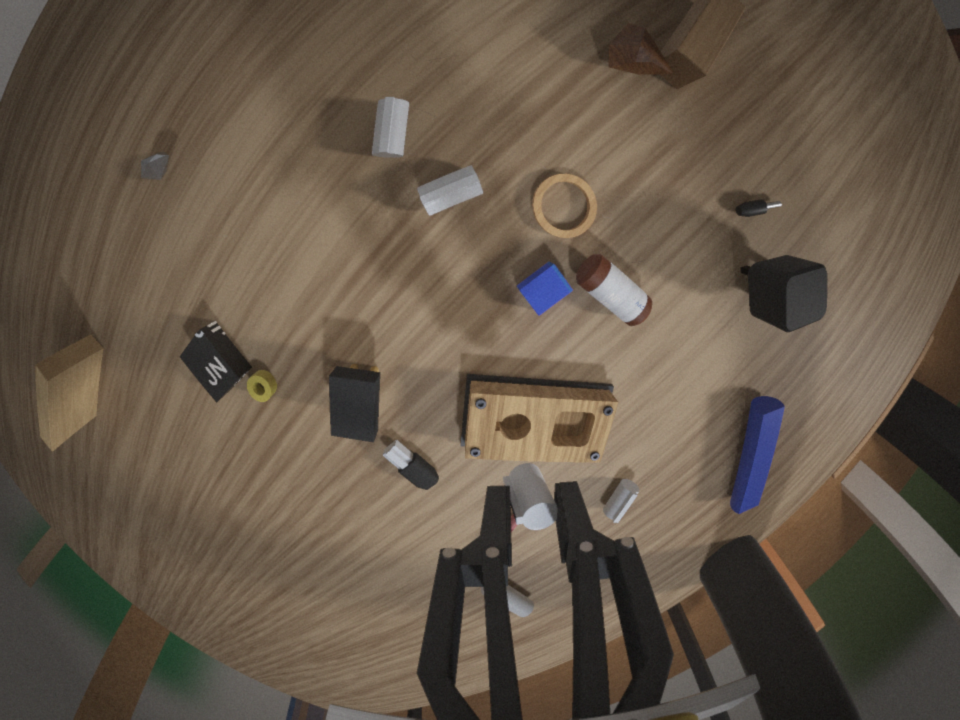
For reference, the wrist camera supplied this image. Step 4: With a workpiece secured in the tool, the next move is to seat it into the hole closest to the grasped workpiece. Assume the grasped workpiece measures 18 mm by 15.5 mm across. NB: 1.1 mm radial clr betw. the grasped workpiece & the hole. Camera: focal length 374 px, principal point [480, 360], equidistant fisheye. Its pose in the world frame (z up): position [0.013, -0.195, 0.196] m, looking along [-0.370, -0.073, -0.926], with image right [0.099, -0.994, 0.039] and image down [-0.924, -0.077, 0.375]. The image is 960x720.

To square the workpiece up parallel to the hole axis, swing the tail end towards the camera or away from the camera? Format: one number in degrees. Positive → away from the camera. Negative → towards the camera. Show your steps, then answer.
If it were straight, the workpiece would be seen about 41° from end-on
It's seen about 40° from end-on
Its tail end leans 41 - 40 = 1° towards the camera, so its tip points away from the camera
Answer: 1
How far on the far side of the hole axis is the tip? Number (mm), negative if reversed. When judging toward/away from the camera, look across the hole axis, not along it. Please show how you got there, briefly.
Tip at [524, 476], hole at [515, 427]
Gap along the axis ≈ 41.4 mm
Pushed straight in, it lands at [514, 429]
Its miss has a component of 1.9 px away from the camera
Scale that way ≈ 1.48 px/mm
Offset = 1.9 / 1.48 = 1.3 mm
Answer: 1.3
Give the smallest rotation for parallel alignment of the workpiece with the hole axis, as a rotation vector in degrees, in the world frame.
[-6, -3, 0]
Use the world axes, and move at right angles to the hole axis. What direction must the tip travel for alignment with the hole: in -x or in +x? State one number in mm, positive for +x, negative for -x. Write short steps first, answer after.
Move right ≈ 1.0 mm, along [0.32, -0.95, 0.00]
Move away from the camera ≈ -1.3 mm, along [-0.95, -0.32, 0.00]
x: 1.0 × 0.32 + -1.3 × -0.95 = 1.6 mm
Answer: 1.6
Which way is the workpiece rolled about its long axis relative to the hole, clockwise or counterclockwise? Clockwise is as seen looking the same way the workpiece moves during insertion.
counterclockwise
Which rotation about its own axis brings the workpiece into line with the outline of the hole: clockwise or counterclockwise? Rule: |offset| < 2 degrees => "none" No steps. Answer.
clockwise
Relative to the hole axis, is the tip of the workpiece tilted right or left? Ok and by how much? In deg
6 degrees left
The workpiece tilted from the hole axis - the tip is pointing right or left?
left
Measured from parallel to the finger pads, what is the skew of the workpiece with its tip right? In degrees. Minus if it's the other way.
-11
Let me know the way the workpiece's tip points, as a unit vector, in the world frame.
[-0.05, 0.10, -0.99]
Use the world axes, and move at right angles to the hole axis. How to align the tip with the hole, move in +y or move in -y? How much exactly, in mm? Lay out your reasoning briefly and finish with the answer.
Move right ≈ 1.0 mm, along [0.32, -0.95, 0.00]
Move away from the camera ≈ -1.3 mm, along [-0.95, -0.32, 0.00]
y: 1.0 × -0.95 + -1.3 × -0.32 = -0.5 mm
Answer: 0.5 mm -y
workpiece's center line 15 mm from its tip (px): [532, 496]
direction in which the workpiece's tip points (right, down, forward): [-0.14, -0.34, 0.93]
